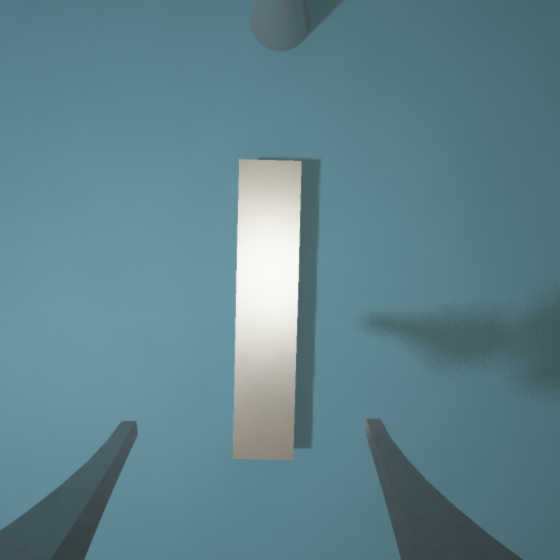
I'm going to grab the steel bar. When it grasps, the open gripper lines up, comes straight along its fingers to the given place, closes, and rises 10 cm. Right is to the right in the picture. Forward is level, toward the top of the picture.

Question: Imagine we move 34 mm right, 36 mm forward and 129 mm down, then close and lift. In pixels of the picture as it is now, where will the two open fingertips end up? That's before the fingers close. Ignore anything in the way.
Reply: [248, 300] and [374, 299]

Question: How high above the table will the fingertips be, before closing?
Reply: 8 mm

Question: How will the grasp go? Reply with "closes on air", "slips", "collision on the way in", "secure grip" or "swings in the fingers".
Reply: collision on the way in

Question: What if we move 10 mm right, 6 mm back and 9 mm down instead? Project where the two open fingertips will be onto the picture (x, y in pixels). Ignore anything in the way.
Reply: [170, 433] and [385, 430]

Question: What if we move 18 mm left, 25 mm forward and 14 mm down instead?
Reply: [104, 355] and [315, 353]
